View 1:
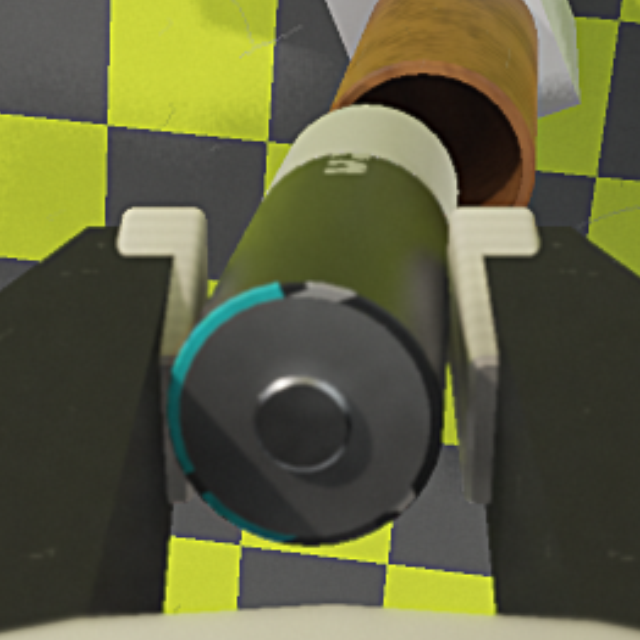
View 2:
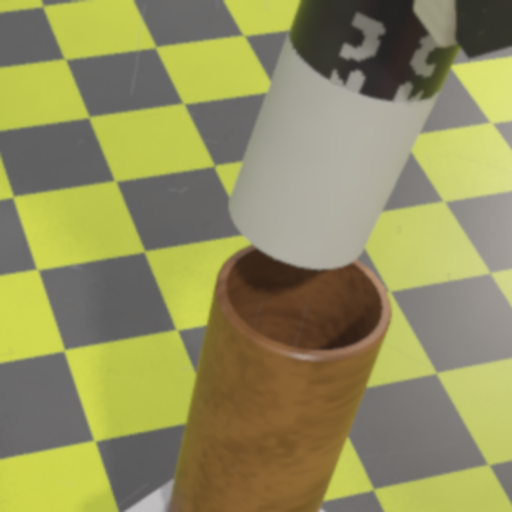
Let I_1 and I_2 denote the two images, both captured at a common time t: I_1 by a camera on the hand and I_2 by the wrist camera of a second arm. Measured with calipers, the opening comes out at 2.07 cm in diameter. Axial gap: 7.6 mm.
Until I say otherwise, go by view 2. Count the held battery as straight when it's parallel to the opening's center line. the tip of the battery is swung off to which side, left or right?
left

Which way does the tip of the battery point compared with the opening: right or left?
Left

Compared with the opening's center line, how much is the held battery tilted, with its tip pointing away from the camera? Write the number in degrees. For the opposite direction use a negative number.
-2

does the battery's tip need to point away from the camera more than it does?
yes

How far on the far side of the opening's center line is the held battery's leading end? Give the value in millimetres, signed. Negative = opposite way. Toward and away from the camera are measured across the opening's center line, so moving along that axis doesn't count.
4

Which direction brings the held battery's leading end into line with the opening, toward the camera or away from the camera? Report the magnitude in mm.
4 mm toward
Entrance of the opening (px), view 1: (425, 166)
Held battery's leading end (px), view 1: (368, 191)
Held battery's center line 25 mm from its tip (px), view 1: (349, 255)
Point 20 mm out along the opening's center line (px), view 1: (410, 233)
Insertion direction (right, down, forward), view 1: [0.15, -0.28, 0.95]
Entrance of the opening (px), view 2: (304, 294)
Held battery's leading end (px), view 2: (296, 223)
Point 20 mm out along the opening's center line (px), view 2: (342, 165)
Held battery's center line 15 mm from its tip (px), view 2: (338, 122)
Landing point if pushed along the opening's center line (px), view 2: (284, 268)
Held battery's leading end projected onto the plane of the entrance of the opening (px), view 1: (375, 167)

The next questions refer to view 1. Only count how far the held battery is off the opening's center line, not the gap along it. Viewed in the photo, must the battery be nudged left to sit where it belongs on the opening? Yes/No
No

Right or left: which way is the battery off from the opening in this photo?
It's off to the left.
